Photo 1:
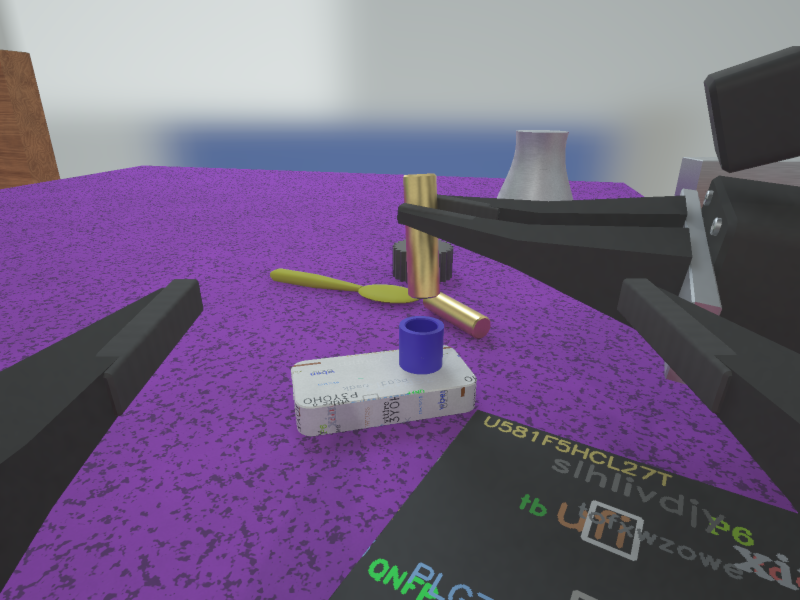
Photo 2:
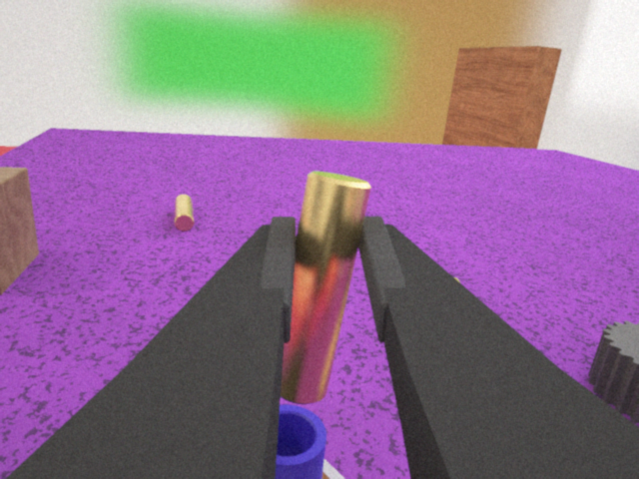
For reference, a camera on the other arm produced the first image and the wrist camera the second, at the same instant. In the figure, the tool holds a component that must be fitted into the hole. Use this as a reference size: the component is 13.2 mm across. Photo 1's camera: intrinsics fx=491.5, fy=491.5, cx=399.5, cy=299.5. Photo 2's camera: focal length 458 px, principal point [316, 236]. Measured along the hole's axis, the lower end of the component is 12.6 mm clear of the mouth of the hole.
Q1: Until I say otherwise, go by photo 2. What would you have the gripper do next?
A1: Tilt the component's tail end 6° left and 7° to the near side, pivoting on its tip. Shift the component 1.8 mm left. Then push it straight in.

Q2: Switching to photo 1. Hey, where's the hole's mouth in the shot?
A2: [421, 325]

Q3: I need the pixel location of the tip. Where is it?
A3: [424, 295]

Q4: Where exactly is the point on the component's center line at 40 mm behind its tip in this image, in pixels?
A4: [420, 197]

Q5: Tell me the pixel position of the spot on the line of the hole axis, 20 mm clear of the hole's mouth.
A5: [422, 280]

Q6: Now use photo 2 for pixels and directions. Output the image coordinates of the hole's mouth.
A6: [286, 432]

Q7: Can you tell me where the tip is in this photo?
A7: [298, 388]

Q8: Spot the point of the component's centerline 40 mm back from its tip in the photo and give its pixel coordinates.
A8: [331, 218]

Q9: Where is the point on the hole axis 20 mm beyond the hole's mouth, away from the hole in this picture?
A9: [292, 361]

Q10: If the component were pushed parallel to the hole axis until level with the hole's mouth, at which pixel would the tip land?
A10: [294, 432]

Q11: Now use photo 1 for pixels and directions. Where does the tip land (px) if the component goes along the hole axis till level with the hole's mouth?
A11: [423, 323]
